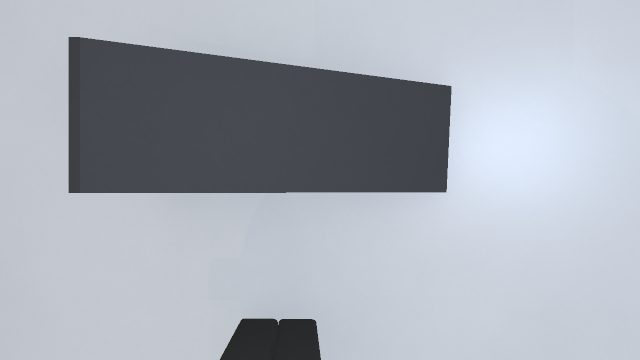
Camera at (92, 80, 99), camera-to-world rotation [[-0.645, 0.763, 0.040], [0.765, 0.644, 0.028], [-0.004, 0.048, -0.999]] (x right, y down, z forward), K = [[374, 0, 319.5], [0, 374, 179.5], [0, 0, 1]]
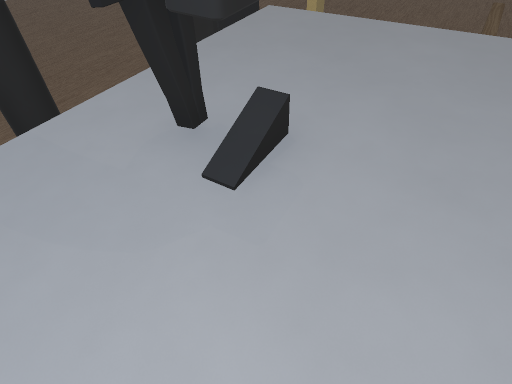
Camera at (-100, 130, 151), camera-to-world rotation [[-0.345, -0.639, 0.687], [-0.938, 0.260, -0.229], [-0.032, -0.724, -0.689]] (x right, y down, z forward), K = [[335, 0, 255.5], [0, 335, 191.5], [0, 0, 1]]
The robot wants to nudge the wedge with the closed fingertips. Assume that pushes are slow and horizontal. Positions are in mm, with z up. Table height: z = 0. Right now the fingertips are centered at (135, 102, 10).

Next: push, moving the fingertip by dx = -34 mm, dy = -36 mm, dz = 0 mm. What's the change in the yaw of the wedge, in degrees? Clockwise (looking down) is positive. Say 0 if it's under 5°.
0

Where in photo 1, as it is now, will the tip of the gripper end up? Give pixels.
(252, 150)

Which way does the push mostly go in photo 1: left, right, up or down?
up

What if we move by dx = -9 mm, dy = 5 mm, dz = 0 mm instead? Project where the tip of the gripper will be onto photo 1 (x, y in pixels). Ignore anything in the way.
(315, 337)
